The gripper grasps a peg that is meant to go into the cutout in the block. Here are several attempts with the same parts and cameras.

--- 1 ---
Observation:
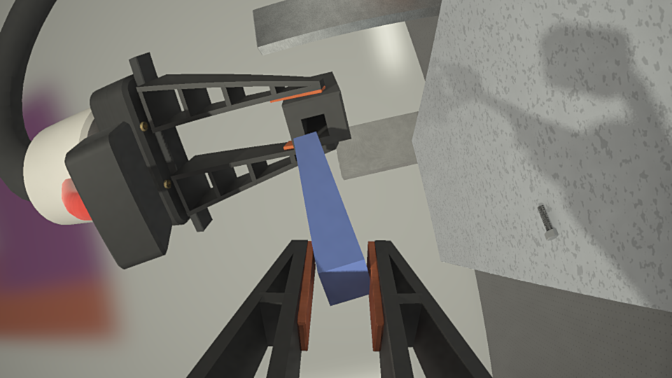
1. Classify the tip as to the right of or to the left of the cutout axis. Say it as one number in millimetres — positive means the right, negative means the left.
-3.2

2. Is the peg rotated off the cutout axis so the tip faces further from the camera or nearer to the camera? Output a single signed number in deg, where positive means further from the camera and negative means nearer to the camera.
1

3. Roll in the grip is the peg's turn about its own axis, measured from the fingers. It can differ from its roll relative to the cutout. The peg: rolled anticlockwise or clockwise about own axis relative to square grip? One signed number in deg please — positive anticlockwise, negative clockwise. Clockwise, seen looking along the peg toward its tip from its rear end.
14

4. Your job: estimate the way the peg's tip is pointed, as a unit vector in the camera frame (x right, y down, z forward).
[-0.16, -0.44, 0.88]

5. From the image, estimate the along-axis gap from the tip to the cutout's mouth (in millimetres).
11.2 mm

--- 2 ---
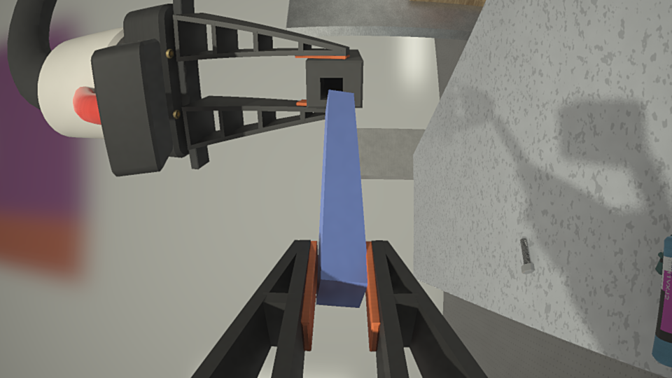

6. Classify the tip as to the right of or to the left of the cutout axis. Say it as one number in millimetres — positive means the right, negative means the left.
3.7

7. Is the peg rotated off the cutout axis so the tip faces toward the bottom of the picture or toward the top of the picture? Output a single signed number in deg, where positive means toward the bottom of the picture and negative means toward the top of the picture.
-13

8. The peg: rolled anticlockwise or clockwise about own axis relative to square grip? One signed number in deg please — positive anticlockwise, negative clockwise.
-9

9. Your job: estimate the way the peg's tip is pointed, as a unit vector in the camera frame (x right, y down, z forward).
[0.00, -0.65, 0.76]

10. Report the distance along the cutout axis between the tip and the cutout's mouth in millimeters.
Can't tell exactly from nearly end-on: about 21 to 38 mm. A side view would settle it.

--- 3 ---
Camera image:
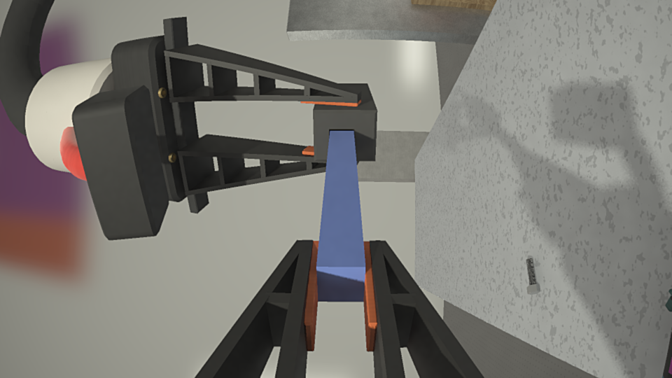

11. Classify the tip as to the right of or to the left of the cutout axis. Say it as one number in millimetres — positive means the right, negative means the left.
0.0

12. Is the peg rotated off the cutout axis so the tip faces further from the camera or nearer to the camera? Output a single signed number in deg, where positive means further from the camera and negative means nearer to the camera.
0

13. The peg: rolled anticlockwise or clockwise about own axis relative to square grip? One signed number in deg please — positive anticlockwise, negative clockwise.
0

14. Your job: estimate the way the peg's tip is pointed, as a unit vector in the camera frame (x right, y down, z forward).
[0.01, -0.46, 0.89]

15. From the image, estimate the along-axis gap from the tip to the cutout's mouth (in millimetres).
0.8 mm
